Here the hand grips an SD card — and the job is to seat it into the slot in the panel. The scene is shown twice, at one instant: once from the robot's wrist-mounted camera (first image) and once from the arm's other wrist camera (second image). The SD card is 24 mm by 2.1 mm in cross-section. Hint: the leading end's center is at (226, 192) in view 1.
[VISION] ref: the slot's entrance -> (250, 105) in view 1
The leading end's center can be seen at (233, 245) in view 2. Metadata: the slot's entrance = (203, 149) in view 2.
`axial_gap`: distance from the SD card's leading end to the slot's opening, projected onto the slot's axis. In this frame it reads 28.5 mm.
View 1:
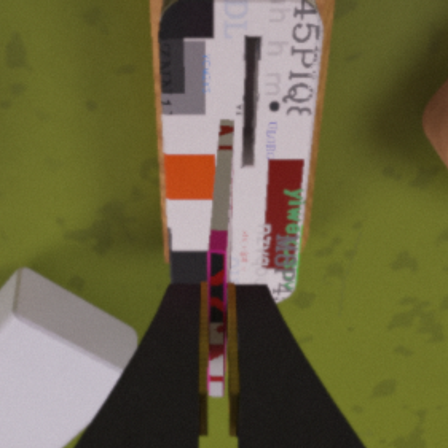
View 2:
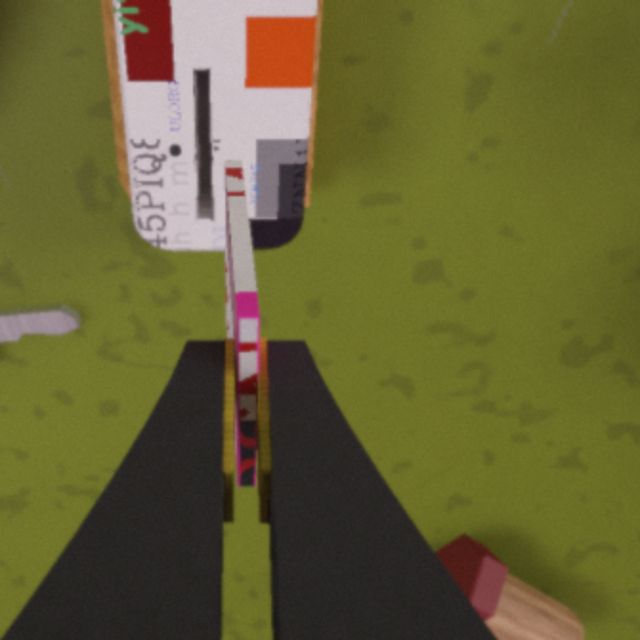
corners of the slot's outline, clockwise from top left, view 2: (192, 69), (209, 69), (213, 220), (197, 220)
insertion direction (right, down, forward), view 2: [0.00, -0.71, 0.71]
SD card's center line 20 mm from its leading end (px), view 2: (241, 339)
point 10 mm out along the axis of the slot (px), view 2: (201, 181)
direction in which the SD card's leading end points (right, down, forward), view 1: [0.05, -0.71, 0.70]

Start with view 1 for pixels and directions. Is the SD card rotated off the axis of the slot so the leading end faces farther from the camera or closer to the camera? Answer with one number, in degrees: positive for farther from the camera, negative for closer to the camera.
0
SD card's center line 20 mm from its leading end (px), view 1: (220, 271)
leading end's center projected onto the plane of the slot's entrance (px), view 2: (234, 145)
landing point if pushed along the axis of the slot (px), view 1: (224, 109)

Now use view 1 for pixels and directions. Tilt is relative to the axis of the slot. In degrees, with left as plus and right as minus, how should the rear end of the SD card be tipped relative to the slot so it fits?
-3°
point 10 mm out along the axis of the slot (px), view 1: (252, 131)

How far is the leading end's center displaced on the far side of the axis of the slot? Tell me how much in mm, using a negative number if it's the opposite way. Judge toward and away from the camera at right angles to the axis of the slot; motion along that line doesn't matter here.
0.4
